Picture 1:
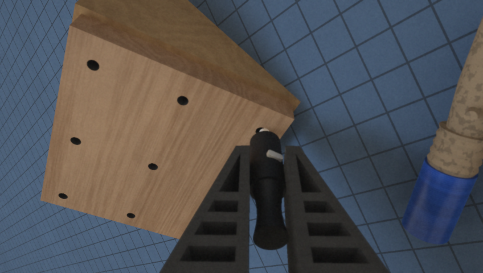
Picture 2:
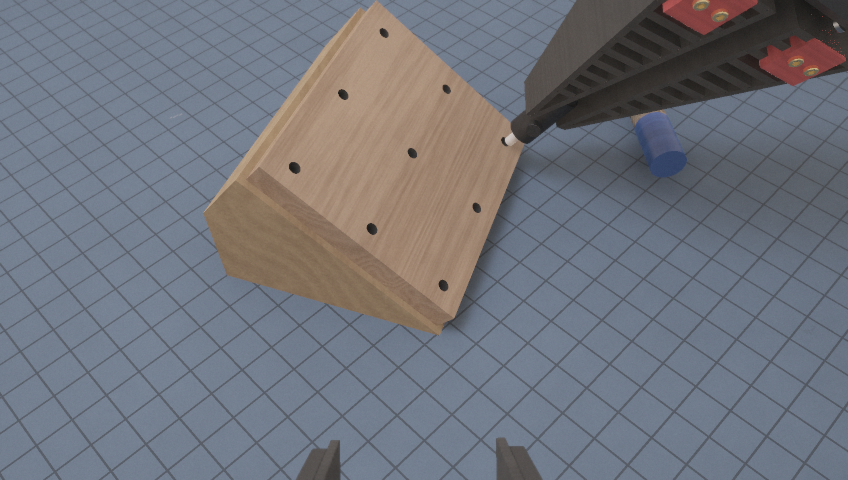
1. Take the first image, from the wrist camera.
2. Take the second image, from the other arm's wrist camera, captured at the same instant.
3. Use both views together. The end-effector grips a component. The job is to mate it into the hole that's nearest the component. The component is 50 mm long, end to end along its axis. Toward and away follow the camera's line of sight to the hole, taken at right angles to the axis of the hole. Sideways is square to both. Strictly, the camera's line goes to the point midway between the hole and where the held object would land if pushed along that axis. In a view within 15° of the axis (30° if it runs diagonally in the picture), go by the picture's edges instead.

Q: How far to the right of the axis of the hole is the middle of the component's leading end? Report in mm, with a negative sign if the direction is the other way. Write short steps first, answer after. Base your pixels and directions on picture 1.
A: Tip at [264, 132], hole at [260, 131]
Gap along the axis ≈ 0.5 mm
Pushed straight in, it lands at [264, 131]
Its miss has a component of 3.5 px to the right
Scale that way ≈ 2.69 px/mm
Offset = 3.5 / 2.69 = 1.3 mm
=> +1.3

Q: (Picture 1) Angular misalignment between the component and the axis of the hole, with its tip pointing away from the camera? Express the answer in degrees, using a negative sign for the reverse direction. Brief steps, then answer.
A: Tip at [264, 132]
30 mm back along its center line: [267, 186]
If it were straight, that would be at [266, 194]
The difference has a component of 7.6 px nearer to the camera
At about 2.2 px/mm, that's 7.6 / 2.2 = 3.5 mm
Its back end leans asin(3.5 / 30) = 7° that way, so its tip points further from the camera
=> +7
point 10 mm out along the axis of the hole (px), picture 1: [261, 149]
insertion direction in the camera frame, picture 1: [0.02, -0.64, 0.76]
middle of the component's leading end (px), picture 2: [508, 141]
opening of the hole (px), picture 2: [505, 141]
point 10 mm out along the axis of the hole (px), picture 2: [522, 130]
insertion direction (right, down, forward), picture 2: [-0.58, 0.34, 0.74]
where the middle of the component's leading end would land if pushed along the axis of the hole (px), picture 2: [507, 142]

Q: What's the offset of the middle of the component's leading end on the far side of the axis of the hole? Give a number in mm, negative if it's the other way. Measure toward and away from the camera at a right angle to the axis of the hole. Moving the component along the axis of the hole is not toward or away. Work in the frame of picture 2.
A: +1.0

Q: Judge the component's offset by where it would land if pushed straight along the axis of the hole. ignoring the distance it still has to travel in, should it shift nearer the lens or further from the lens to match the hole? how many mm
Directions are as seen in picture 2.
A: nearer the lens, 1.0 mm
